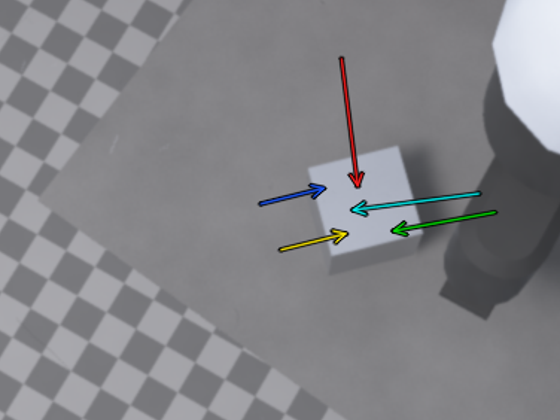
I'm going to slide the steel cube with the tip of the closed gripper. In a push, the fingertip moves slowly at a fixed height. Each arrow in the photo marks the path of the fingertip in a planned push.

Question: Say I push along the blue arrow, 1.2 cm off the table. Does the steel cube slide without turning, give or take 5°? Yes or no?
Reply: No
